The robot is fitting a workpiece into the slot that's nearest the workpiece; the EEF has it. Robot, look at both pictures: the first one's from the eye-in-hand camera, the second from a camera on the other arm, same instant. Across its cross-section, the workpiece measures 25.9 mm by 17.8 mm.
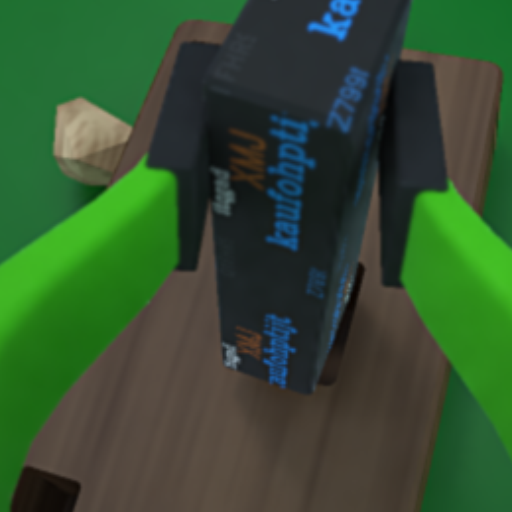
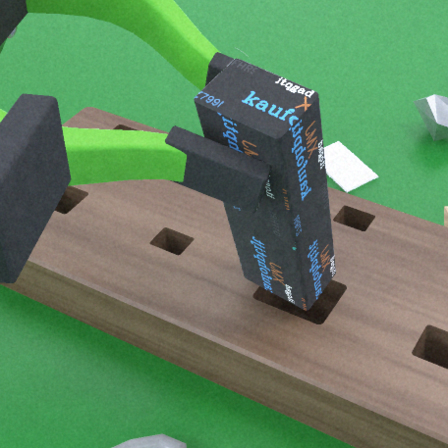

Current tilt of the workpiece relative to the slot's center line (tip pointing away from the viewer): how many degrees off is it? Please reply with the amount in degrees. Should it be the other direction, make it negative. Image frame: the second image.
+9

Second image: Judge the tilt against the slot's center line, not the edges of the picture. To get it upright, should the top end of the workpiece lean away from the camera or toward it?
away

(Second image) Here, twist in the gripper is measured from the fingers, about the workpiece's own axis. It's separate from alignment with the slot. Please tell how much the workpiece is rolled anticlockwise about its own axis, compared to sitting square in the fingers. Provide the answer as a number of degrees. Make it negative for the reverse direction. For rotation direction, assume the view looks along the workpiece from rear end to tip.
-16

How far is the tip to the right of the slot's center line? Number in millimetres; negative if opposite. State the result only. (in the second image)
-2.5

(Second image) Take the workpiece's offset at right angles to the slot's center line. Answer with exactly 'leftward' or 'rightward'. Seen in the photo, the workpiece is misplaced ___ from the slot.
leftward

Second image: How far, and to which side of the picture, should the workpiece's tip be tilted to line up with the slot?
2° to the left

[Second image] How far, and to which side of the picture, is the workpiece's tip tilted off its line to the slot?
2° to the right

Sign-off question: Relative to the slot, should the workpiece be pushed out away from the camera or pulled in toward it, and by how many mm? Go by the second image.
In toward the camera, 3.6 mm

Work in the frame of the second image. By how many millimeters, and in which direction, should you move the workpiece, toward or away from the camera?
3.6 mm toward the camera

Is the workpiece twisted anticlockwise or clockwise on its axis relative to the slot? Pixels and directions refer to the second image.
Clockwise

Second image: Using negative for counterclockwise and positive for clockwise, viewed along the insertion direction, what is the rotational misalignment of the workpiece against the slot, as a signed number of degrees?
+4°
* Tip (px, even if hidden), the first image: (289, 323)
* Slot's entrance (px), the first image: (304, 314)
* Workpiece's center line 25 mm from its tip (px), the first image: (294, 261)
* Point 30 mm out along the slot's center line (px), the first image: (284, 243)
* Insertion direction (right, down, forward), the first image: [0.05, 0.53, 0.84]
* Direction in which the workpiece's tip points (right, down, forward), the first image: [-0.11, 0.56, 0.82]
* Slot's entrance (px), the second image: (300, 291)
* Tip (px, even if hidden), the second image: (290, 275)
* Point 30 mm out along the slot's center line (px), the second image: (292, 228)
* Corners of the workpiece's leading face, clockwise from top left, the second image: (274, 242), (334, 273), (307, 309), (246, 277)
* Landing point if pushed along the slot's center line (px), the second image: (291, 284)
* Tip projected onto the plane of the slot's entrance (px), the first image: (292, 332)

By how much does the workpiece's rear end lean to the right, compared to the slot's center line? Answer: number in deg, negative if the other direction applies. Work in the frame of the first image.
+9
